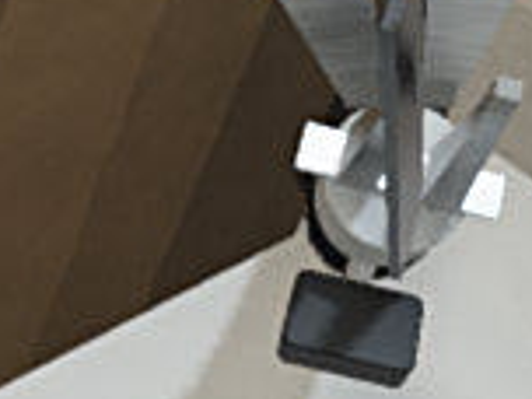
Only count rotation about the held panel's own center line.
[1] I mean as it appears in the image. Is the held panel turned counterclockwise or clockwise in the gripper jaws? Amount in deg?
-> clockwise, 16 deg

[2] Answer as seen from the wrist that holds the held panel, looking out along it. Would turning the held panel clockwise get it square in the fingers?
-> no

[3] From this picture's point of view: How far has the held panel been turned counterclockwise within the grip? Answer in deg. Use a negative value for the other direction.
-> -16

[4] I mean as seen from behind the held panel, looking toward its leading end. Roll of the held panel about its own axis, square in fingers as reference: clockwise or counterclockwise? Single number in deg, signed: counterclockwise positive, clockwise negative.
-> -16
